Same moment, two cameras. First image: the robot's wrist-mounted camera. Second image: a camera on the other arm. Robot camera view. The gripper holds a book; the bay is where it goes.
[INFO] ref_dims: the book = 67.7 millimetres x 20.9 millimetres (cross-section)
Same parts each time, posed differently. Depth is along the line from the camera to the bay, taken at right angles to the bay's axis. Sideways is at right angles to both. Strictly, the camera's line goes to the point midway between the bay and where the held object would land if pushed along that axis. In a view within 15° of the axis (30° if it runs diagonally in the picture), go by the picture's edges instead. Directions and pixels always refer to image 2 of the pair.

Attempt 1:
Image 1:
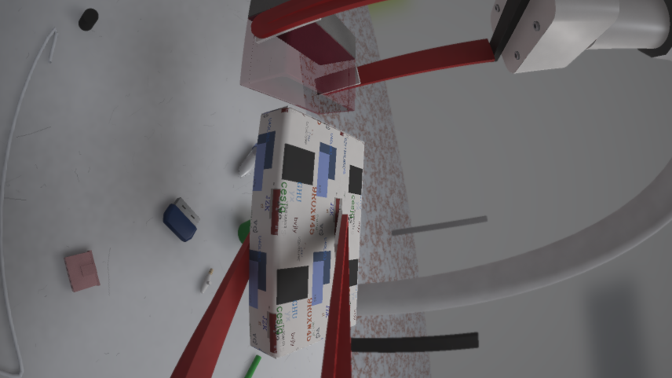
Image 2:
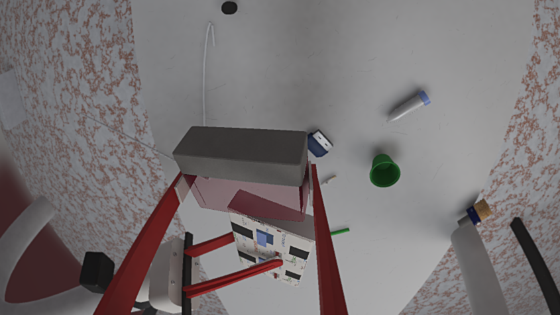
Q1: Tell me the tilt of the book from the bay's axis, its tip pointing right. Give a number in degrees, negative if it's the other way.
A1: +8

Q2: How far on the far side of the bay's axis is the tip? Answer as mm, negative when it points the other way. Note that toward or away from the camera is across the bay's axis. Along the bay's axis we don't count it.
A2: -6.2

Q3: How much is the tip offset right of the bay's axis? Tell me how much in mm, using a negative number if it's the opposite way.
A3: +11.5

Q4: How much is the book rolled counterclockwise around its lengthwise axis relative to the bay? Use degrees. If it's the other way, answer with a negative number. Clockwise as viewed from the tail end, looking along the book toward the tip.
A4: +11

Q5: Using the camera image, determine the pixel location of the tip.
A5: [274, 213]

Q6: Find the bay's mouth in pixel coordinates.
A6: [253, 199]

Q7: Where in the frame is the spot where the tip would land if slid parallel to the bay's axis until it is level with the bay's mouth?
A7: [271, 202]

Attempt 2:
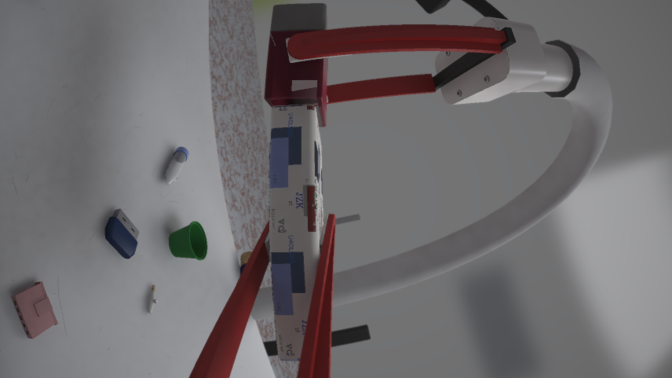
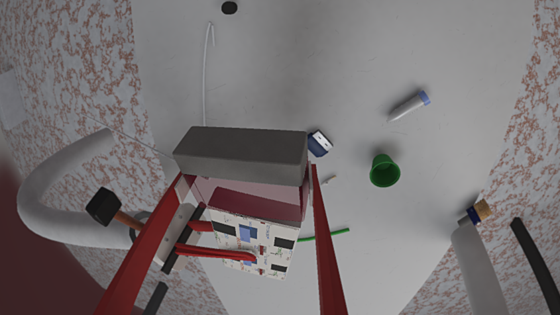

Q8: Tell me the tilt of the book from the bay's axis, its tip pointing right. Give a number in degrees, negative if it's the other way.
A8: +10

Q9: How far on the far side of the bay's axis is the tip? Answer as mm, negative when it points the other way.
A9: 0.0

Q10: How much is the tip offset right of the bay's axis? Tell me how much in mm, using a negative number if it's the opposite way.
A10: 0.0

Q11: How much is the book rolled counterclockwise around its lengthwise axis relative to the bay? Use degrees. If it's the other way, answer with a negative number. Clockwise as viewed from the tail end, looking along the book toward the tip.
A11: 0

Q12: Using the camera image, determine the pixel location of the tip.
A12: [255, 206]

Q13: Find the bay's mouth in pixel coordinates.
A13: [253, 199]

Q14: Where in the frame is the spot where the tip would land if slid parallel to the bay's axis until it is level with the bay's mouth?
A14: [253, 199]

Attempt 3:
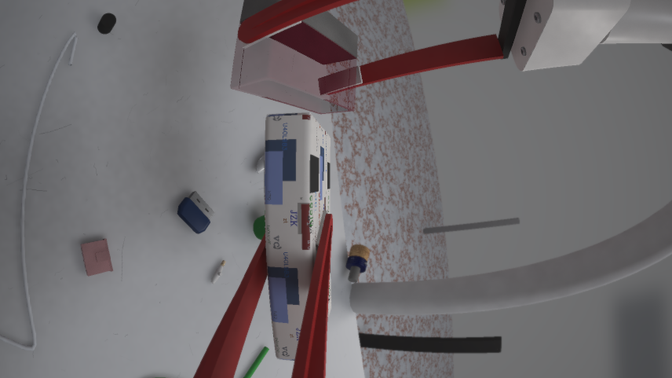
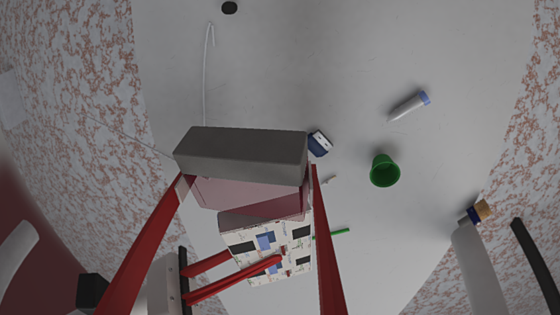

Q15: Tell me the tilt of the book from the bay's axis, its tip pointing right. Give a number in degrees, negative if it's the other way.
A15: +1

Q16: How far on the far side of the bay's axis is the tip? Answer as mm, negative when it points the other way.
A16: -2.2

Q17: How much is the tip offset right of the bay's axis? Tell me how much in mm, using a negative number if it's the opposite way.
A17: +3.9

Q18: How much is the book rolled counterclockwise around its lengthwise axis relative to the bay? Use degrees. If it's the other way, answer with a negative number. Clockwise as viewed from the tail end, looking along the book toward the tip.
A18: -27

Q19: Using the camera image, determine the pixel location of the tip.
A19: [262, 211]

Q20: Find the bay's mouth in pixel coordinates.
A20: [253, 199]

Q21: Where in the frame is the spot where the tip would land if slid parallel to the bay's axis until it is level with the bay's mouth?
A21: [259, 200]

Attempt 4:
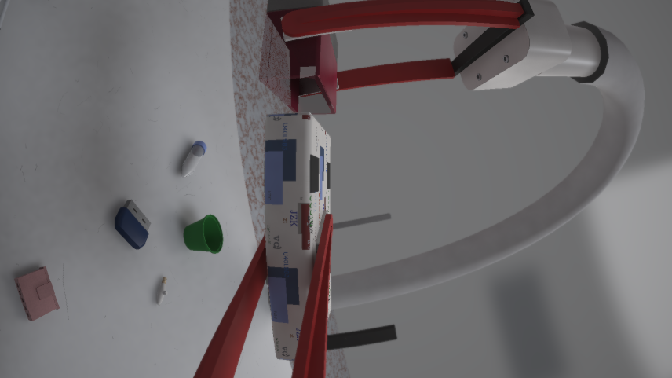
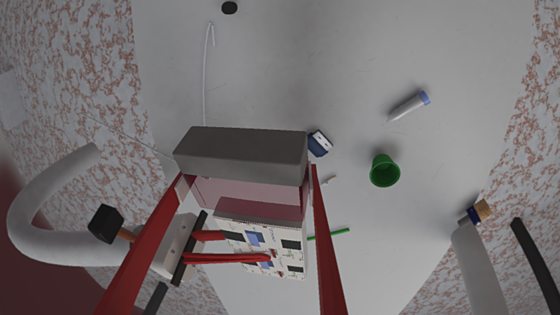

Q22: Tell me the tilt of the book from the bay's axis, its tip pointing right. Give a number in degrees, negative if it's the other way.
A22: 0

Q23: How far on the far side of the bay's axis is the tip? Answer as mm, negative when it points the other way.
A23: 0.0

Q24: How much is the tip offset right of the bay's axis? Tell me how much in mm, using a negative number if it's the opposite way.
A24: 0.0

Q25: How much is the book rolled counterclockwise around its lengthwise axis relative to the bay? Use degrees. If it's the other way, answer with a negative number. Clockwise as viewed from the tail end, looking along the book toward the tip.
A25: 0

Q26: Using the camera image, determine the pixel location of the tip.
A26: [257, 211]

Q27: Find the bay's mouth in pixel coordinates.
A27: [253, 199]

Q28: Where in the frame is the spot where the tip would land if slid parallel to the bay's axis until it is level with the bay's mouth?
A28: [253, 199]

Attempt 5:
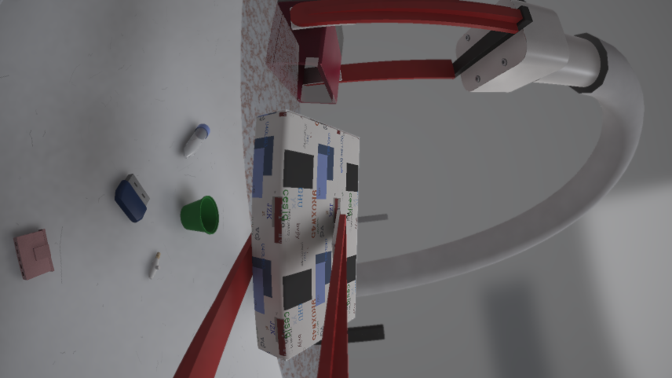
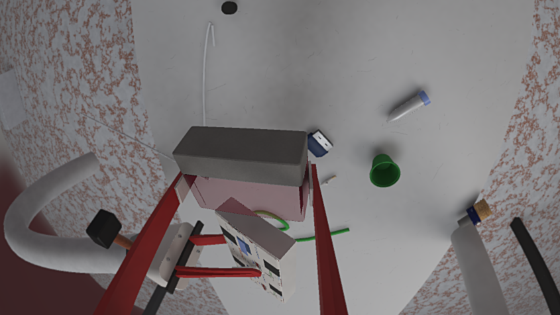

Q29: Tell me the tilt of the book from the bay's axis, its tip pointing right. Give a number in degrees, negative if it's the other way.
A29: +5

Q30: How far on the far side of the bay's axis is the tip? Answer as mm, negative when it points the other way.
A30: -4.2

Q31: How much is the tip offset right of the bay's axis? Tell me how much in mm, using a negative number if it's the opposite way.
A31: -6.7

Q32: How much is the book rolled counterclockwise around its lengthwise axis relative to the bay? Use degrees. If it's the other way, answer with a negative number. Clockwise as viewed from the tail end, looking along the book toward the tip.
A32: +27

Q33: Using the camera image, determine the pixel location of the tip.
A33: [252, 225]

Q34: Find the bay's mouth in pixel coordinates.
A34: [253, 199]

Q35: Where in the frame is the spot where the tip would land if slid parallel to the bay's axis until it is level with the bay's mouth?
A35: [245, 207]
